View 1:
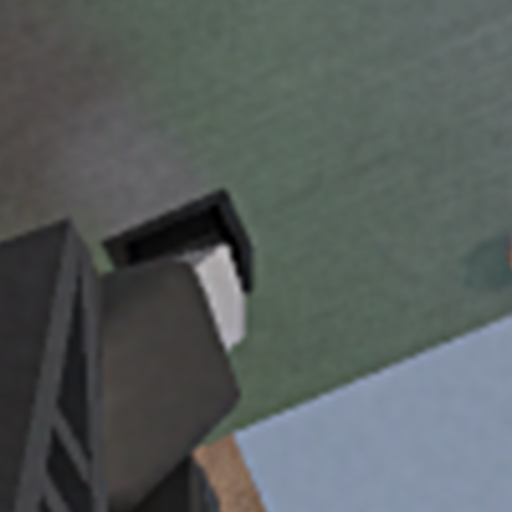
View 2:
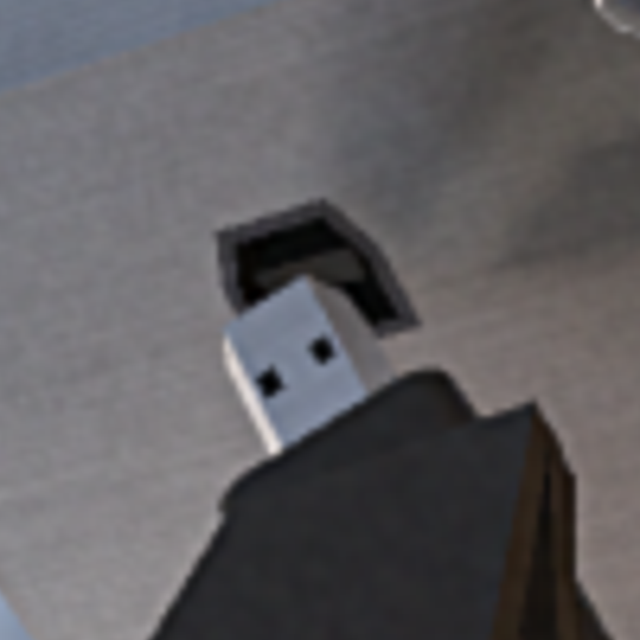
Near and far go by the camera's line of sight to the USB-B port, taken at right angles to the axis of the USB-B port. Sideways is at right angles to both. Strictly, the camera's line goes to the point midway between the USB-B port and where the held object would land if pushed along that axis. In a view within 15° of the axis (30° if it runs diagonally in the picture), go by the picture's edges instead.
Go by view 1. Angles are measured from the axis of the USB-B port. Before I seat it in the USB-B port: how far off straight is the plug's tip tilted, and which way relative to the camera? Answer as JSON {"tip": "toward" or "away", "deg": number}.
{"tip": "away", "deg": 21}
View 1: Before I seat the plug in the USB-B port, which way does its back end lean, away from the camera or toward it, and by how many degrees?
Toward the camera, by 21 degrees.
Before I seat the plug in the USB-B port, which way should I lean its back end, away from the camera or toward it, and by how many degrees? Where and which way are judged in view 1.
Away from the camera, by 21 degrees.
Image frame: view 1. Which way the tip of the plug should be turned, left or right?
It should be turned to the left.
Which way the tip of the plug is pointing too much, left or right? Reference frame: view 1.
It points too much to the right.
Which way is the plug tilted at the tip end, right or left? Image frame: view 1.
Right
